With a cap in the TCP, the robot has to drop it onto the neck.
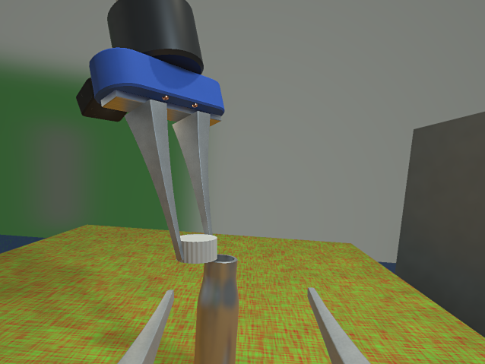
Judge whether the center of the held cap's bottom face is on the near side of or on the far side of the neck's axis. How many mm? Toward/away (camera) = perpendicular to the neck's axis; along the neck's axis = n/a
Unclear from this view: probably between 18 mm to the near side and 3 mm to the near side. I'd look again from closer, or from another side.
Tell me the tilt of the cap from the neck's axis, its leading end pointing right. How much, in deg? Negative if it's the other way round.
3
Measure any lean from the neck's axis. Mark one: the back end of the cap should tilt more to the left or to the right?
right
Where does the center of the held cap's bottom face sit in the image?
(196, 258)
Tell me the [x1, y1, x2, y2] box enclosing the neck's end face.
[205, 254, 236, 262]
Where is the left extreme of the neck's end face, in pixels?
(205, 257)
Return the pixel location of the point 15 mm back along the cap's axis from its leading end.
(196, 240)
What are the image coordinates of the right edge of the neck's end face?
(236, 258)
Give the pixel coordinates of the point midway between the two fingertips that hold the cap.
(197, 256)
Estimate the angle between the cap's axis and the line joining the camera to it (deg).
76°
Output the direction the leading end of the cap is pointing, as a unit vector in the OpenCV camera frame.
[0.00, 0.99, 0.14]
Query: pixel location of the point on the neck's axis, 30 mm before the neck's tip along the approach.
(223, 224)
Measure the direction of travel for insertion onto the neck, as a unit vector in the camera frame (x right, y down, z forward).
[-0.06, 0.99, 0.14]
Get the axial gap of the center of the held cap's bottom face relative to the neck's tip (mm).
1 mm
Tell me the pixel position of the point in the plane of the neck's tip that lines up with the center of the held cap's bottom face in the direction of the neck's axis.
(196, 259)
